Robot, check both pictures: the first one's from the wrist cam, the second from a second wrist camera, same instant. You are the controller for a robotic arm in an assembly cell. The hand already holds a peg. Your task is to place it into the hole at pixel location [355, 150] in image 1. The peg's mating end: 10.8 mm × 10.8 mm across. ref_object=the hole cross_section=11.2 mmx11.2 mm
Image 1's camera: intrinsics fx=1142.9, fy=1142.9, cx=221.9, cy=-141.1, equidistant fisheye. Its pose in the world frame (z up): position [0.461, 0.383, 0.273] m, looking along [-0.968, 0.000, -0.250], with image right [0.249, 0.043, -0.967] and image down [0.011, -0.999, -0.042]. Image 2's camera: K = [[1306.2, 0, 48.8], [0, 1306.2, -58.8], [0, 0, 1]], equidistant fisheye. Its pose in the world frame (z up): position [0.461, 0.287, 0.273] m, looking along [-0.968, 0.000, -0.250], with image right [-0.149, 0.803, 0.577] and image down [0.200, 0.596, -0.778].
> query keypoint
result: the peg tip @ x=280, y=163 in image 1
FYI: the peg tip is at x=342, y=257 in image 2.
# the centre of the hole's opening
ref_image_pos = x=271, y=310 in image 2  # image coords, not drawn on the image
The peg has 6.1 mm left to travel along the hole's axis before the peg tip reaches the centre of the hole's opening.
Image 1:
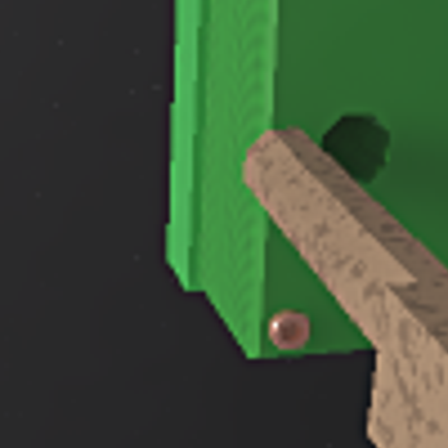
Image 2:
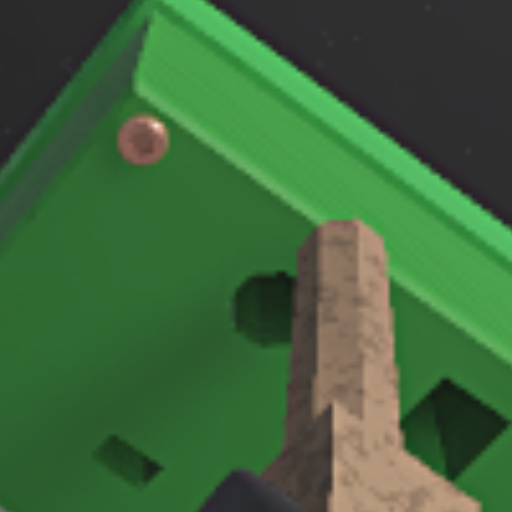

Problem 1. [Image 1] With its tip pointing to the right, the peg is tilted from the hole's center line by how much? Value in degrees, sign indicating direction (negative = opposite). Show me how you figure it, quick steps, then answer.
Tip at x=280, y=163
50 mm back along its center line: x=422, y=318
If it were straight, that would be at x=425, y=287
The difference has a component of 1.3 px to the left
At about 9.01 px/mm, that's 1.3 / 9.01 = 0.1 mm
Its tail end leans asin(0.1 / 50) = 0° that way
Answer: 0
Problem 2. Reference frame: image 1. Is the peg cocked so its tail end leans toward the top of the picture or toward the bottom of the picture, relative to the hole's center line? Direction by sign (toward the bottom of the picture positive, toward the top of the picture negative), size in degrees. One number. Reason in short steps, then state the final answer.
Tip at x=280, y=163
50 mm back along its center line: x=422, y=318
If it were straight, that would be at x=425, y=287
The difference has a component of 30.7 px toward the bottom of the picture
At about 8.83 px/mm, that's 30.7 / 8.83 = 3.5 mm
Its tail end leans asin(3.5 / 50) = 4° that way, so its tip points toward the top of the picture
Answer: 4
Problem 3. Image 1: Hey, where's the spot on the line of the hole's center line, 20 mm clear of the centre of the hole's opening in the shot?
x=408, y=186
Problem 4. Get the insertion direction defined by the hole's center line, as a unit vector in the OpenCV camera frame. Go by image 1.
[-0.25, -0.01, 0.97]
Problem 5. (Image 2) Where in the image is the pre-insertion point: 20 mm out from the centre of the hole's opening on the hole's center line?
x=272, y=387
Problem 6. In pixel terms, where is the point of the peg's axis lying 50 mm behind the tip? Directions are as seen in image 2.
x=343, y=468
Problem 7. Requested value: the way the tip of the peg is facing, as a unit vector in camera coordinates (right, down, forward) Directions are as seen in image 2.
[0.20, -0.16, 0.97]
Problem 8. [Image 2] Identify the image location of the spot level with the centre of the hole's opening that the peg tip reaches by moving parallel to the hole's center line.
x=339, y=237
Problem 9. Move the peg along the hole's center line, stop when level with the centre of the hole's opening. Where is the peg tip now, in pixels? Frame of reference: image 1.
x=267, y=152
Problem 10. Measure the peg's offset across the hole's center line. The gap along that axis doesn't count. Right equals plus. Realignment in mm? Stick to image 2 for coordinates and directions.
-9.6 mm
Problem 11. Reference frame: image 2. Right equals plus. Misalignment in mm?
9.6 mm
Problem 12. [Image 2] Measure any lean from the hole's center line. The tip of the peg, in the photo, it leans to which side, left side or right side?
right
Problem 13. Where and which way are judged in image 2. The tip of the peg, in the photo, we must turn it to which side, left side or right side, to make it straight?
left
